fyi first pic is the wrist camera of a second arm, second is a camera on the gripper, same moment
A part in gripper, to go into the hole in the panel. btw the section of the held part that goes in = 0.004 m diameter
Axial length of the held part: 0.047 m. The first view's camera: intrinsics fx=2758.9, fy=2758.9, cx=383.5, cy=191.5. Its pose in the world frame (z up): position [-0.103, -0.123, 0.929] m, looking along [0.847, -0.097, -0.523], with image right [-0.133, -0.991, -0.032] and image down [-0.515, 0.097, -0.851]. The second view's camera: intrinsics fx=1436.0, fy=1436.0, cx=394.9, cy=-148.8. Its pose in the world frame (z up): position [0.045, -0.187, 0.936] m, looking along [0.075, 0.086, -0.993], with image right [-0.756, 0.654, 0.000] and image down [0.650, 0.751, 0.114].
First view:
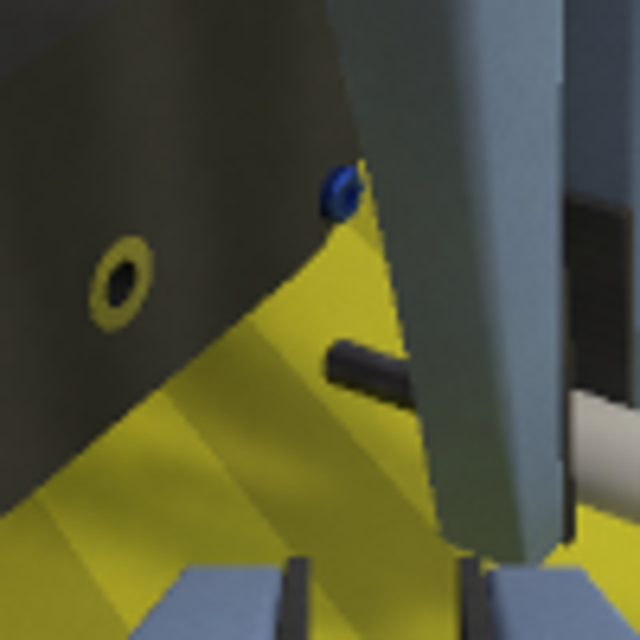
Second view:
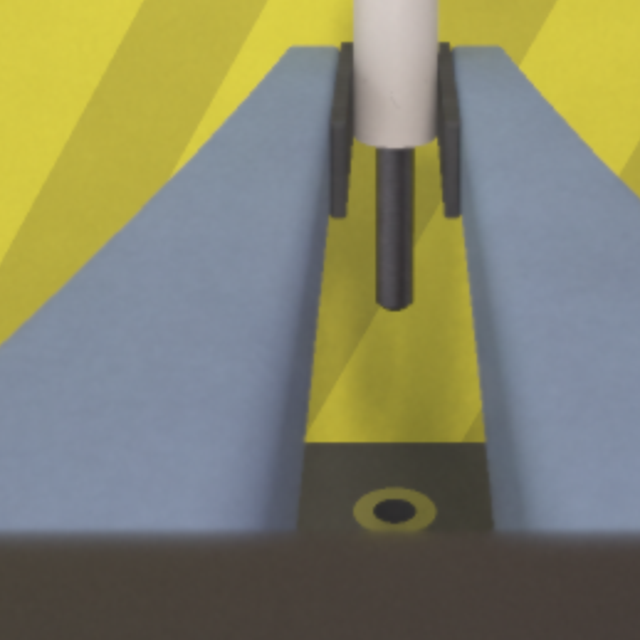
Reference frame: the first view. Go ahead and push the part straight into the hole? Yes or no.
Yes. It's lined up and straight, so push it straight in.
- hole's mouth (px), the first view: (121, 283)
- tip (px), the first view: (331, 359)
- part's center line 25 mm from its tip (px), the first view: (590, 451)
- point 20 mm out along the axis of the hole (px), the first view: (308, 349)
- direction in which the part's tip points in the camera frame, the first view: [-0.83, -0.27, 0.48]
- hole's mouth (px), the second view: (394, 511)
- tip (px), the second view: (394, 305)
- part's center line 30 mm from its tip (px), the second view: (395, 17)
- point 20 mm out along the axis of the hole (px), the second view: (394, 327)
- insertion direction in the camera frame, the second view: [0.00, 0.99, 0.11]
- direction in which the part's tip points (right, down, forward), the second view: [0.00, 0.99, 0.11]
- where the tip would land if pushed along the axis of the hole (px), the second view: (394, 510)
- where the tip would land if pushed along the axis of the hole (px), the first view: (121, 284)
